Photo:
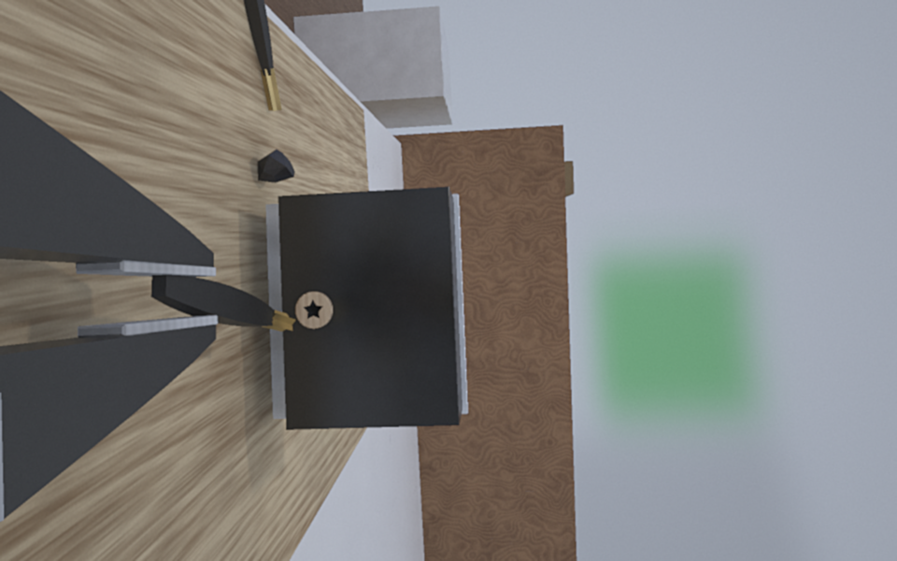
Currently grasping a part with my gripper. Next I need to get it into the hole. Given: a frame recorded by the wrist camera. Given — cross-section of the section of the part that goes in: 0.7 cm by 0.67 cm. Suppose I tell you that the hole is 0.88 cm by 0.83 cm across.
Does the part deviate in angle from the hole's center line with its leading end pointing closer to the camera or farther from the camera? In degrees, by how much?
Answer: 1.7° farther
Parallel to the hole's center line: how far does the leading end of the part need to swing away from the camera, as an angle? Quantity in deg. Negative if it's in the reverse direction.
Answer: -1.7
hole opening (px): (313, 310)
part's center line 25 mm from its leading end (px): (260, 315)
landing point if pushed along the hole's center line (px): (308, 319)
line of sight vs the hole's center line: 18.4°
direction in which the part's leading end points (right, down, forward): [0.06, 0.19, 0.98]
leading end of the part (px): (287, 323)
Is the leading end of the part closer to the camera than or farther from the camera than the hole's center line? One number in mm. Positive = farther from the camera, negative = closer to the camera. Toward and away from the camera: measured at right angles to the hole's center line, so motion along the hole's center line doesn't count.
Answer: 2.5
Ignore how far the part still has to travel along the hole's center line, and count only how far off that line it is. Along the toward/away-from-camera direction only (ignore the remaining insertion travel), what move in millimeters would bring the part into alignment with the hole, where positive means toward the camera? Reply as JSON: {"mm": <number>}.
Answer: {"mm": 2.5}
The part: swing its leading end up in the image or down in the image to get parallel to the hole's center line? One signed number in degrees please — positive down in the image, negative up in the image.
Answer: -9.6
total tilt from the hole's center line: 9.8°
